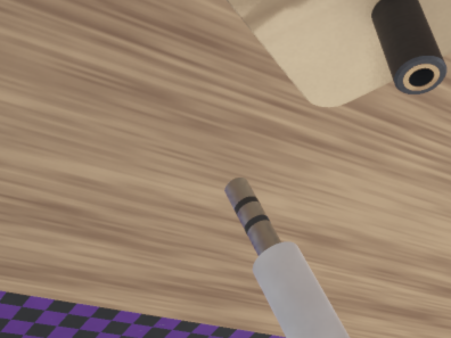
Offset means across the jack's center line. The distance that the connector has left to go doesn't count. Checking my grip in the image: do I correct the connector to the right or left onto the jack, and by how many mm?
Right, 30.1 mm

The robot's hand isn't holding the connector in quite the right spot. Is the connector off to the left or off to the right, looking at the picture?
It's off to the left.

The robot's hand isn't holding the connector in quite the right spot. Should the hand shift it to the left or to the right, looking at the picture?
It should shift it to the right.

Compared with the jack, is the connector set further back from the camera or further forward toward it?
Further back

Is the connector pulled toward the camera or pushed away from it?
pushed

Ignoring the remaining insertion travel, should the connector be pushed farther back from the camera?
No.

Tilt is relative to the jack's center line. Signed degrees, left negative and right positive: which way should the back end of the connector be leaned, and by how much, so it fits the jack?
-16°

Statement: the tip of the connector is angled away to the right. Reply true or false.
false

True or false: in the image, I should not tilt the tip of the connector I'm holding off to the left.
True
